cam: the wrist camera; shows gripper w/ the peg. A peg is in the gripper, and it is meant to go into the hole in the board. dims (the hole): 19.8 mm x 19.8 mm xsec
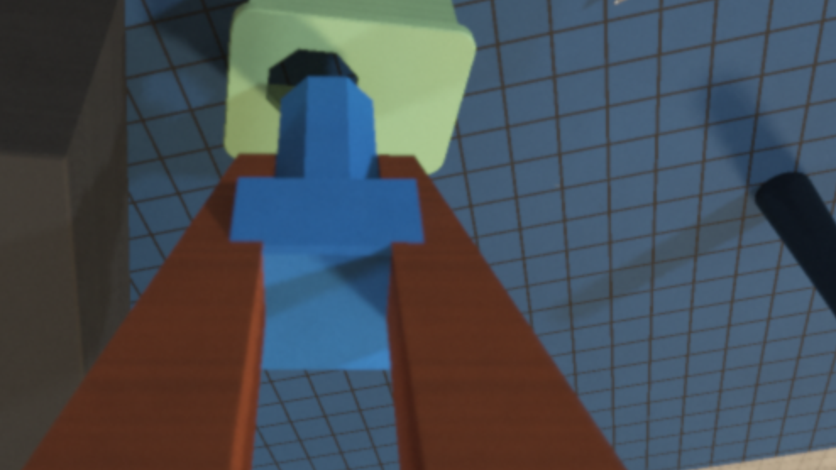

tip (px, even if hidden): x=326, y=112
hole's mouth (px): x=311, y=88
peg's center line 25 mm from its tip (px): x=326, y=185
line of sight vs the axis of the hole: 35 degrees
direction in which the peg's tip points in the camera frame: [-0.02, -0.63, 0.77]
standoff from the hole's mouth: 6.3 mm
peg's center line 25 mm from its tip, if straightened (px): x=330, y=189
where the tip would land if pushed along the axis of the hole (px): x=326, y=95

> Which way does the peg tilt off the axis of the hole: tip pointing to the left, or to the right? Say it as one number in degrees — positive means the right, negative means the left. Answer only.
2

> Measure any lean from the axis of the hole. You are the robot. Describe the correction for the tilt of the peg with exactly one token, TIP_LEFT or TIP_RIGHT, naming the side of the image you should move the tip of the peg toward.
TIP_LEFT

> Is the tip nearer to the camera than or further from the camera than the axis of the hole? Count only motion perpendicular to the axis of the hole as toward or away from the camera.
further

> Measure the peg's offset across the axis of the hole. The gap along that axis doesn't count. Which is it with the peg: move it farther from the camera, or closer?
Move it closer to the camera, 1.9 mm.

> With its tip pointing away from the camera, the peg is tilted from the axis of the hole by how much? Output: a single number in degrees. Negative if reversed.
2
